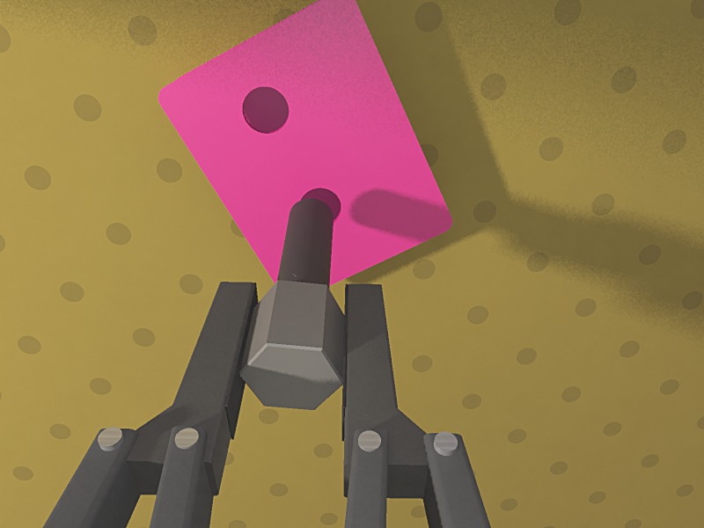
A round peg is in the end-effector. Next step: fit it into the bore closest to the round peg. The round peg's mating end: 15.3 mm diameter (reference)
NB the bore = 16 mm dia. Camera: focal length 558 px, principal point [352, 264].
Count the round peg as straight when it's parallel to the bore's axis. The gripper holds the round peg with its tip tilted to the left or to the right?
The tip is tilted to the right.
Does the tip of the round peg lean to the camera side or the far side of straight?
It leans to the camera side, by 11°.
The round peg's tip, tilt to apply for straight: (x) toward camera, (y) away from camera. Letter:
y
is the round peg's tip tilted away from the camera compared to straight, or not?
no
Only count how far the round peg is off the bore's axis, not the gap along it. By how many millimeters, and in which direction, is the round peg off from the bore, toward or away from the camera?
3.2 mm toward the camera
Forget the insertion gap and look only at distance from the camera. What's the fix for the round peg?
Move it away from the camera.
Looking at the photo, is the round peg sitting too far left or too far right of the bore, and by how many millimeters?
Too far left, 3.2 mm
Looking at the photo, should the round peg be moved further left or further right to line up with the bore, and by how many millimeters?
Further right, 3.2 mm
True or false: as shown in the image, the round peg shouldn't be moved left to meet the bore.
True
